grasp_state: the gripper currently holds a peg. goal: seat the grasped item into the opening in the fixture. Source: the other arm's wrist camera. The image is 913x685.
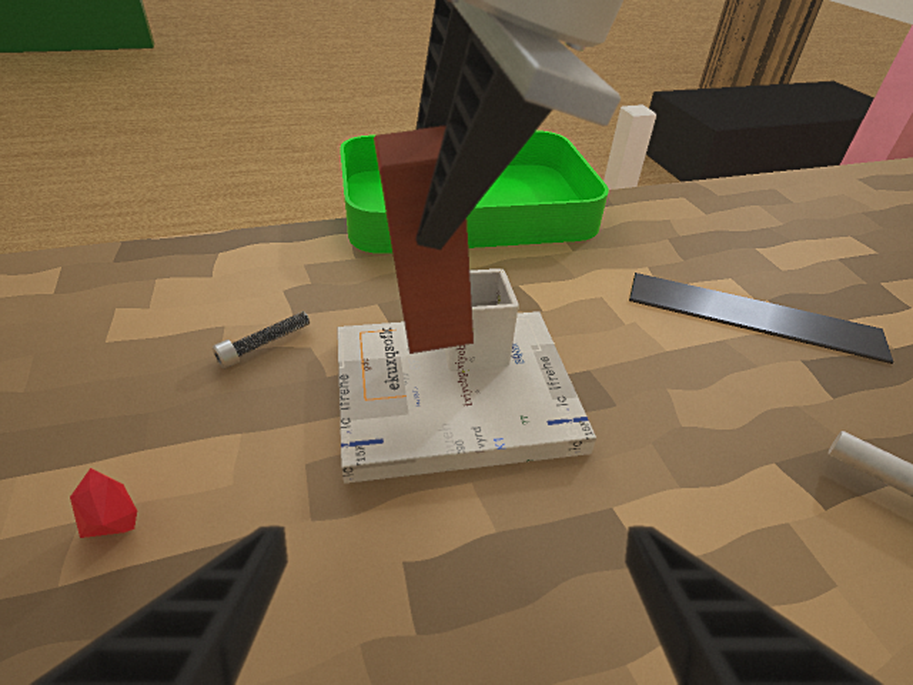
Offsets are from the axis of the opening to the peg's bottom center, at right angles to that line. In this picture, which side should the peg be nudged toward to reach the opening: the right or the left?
It should be nudged toward the right.
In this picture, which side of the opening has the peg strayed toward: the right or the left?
It has strayed toward the left.
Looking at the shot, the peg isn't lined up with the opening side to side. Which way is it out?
Left
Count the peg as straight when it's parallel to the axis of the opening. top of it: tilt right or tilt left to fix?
right
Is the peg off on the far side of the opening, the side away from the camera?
No
